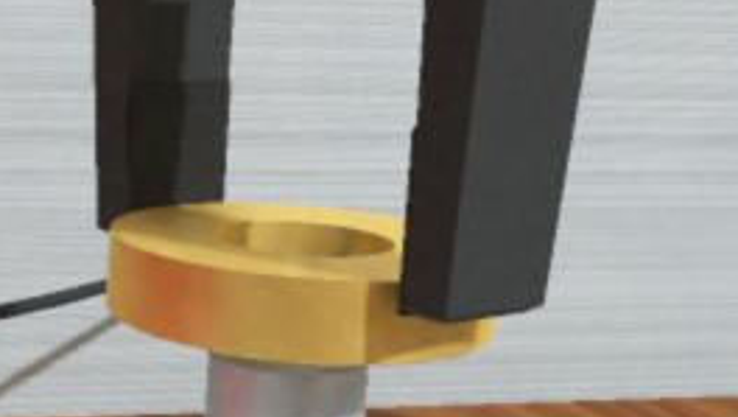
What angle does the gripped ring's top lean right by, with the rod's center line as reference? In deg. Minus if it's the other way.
0.8
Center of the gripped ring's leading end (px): x=296, y=315
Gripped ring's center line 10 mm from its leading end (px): x=302, y=242
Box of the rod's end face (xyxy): [208, 336, 368, 375]
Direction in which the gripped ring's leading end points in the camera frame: [-0.05, 0.97, 0.22]
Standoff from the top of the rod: 5.3 mm
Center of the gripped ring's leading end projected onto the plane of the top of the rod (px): x=294, y=354
